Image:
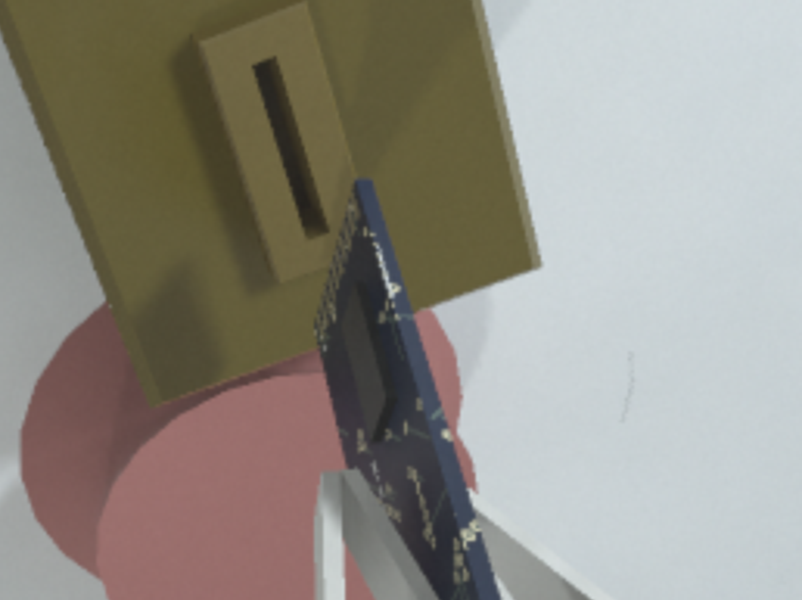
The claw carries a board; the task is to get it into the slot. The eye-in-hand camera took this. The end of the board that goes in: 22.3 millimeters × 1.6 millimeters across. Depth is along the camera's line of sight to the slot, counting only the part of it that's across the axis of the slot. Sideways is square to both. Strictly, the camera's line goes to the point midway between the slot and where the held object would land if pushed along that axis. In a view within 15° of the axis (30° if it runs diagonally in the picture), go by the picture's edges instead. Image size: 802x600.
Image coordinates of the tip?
(340, 255)
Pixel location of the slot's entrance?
(291, 151)
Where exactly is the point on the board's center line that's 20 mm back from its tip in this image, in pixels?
(381, 406)
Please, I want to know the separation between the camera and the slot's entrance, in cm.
15.6 cm
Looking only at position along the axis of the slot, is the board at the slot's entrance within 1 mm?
no
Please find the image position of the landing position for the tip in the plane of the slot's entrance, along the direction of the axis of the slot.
(312, 216)
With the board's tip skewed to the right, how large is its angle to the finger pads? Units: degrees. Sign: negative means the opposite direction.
8
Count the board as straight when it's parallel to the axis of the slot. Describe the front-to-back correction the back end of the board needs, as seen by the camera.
Leaning toward the camera
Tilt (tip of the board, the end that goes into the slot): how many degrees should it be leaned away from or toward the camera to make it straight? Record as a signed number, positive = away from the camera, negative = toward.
7°
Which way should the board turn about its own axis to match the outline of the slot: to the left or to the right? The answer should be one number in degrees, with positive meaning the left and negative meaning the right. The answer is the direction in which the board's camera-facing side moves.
21
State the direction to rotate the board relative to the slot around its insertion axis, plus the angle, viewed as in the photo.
counterclockwise, 21°
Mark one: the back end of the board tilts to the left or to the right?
left
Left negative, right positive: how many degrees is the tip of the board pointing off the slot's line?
15°
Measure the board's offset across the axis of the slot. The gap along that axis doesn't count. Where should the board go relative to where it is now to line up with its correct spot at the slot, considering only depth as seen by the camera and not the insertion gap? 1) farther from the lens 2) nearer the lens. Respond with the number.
2
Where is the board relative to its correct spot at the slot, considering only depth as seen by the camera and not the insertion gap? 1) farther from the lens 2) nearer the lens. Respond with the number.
1
